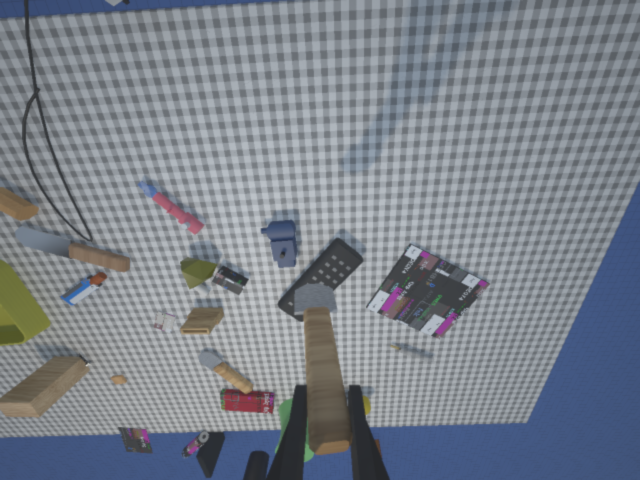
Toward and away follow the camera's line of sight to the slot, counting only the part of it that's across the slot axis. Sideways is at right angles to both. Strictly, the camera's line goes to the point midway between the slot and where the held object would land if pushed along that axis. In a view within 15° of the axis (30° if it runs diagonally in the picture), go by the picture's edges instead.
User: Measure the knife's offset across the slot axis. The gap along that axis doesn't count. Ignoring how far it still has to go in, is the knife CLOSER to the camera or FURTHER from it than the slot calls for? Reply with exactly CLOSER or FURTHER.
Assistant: CLOSER

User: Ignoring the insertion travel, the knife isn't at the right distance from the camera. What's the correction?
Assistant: Move it farther from the camera.

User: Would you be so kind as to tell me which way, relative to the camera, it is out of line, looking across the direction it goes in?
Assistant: Toward the camera

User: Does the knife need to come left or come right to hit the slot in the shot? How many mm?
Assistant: Left, 76 mm

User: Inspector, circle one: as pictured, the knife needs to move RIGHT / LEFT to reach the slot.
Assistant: Left

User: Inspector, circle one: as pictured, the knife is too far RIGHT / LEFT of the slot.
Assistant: Right

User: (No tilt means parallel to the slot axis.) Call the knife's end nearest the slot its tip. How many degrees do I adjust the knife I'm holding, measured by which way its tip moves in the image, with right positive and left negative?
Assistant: 7°
